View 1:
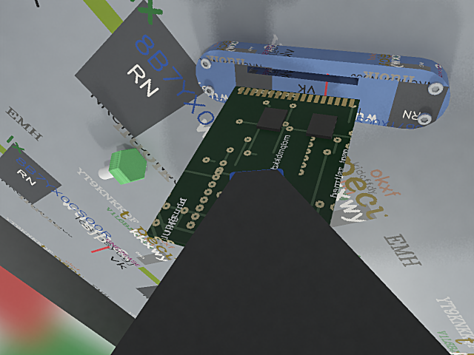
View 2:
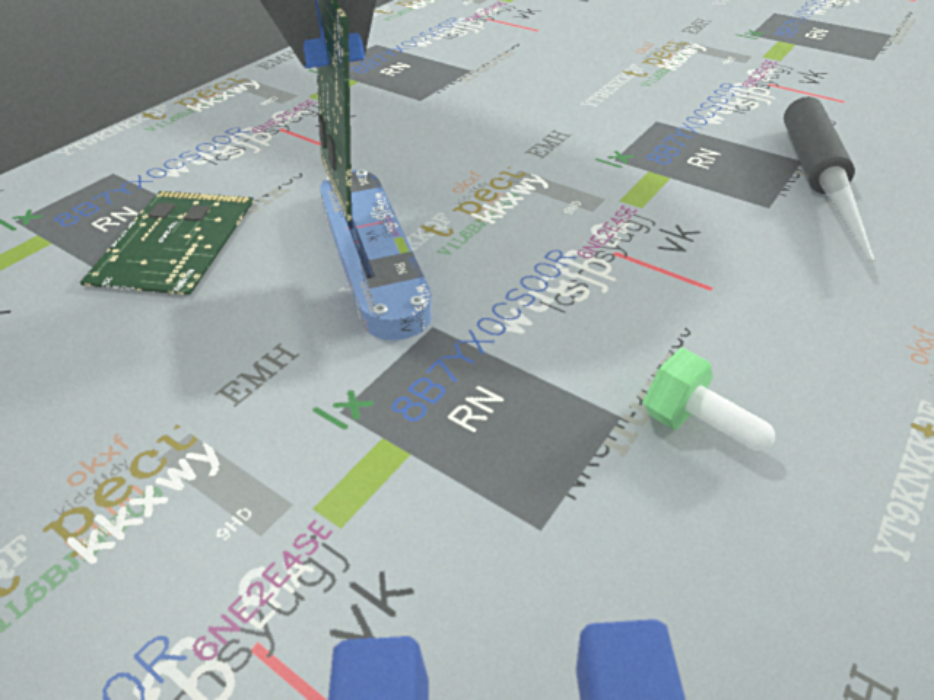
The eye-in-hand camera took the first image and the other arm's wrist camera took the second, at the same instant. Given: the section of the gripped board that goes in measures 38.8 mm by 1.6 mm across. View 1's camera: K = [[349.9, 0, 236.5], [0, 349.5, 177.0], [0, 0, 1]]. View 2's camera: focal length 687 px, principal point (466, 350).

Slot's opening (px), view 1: (300, 75)
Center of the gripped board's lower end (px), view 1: (294, 94)
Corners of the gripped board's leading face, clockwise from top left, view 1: (235, 85), (359, 99), (359, 103), (236, 89)
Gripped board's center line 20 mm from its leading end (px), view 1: (275, 137)
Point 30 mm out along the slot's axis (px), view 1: (277, 121)
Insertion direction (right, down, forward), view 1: [0.35, -0.66, 0.67]
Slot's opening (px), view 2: (358, 243)
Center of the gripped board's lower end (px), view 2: (335, 189)
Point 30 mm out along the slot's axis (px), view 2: (346, 163)
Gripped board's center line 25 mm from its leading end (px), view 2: (333, 114)
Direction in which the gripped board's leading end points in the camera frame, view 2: [-0.10, 0.73, 0.68]
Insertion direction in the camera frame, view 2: [0.01, 0.71, 0.70]
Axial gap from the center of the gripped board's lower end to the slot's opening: 20.2 mm
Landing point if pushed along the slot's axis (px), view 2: (344, 241)
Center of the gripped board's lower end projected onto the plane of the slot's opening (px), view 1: (308, 64)
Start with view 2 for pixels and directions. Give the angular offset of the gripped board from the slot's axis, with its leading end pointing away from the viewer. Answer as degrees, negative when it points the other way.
0
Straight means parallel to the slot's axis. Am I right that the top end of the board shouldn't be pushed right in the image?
Yes
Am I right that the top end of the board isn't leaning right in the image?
No
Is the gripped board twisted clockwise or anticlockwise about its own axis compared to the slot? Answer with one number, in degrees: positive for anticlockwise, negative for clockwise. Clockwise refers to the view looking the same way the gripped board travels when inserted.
2
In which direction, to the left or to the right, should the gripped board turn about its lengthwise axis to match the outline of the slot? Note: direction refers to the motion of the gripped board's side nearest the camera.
Left
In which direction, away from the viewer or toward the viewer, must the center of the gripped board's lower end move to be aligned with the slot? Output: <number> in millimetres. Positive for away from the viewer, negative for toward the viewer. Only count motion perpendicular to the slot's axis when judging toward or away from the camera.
-2.1
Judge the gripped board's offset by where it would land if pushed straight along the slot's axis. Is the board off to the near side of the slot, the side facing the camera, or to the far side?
far
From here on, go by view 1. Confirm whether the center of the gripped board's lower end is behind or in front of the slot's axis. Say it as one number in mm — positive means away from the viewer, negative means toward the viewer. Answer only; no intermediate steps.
-4.8
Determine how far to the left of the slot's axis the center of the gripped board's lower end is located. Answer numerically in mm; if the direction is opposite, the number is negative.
-1.0
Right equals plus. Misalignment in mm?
1.0 mm
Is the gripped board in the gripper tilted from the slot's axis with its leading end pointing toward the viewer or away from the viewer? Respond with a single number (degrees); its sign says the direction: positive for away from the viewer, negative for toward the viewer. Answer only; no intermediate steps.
-6
